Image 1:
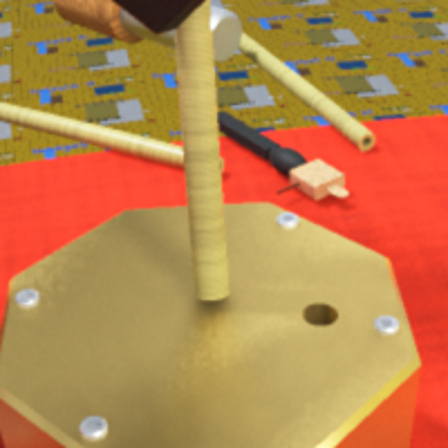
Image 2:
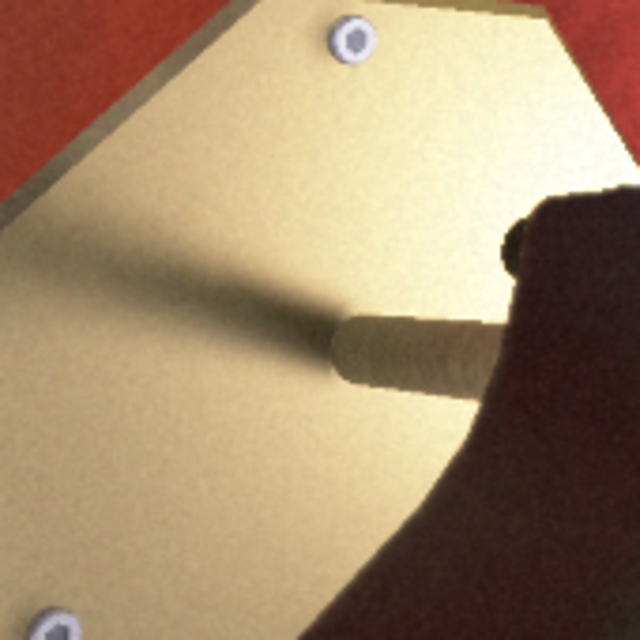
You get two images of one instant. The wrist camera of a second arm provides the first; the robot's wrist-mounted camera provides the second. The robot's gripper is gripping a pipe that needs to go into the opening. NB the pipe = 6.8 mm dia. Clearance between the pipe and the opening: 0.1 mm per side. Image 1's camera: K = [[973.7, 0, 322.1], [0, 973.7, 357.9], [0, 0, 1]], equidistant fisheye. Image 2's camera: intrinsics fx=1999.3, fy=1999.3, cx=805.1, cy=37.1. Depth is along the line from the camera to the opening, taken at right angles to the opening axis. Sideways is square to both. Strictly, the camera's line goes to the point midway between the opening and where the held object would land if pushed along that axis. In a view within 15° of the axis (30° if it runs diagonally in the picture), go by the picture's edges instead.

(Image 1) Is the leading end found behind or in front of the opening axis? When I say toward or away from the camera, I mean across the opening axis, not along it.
behind
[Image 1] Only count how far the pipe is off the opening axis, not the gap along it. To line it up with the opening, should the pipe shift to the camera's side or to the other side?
the camera's side
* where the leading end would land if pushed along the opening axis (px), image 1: [212, 298]
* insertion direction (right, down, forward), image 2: [-0.70, -0.11, 0.70]
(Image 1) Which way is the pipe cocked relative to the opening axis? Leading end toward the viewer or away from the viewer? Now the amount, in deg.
toward, 17°
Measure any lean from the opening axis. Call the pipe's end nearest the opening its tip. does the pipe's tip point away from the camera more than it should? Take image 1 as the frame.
no
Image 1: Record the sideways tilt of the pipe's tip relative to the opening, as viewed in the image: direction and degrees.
Right, 3°
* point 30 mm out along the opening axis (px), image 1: [326, 181]
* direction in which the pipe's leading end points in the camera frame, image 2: [-0.54, 0.10, 0.84]
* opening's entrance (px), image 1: [320, 314]
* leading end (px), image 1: [212, 293]
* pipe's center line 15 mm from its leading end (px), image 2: [422, 355]
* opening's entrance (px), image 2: [528, 248]
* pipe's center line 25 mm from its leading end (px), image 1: [202, 169]
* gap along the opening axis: 1.2 mm
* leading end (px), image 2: [363, 349]
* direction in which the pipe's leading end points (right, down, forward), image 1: [0.03, 0.91, 0.42]
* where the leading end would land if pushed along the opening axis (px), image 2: [357, 347]
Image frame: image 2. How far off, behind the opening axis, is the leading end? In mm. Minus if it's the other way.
-15.8
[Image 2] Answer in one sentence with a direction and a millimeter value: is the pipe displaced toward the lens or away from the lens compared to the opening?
It is displaced 15.8 mm toward the lens.
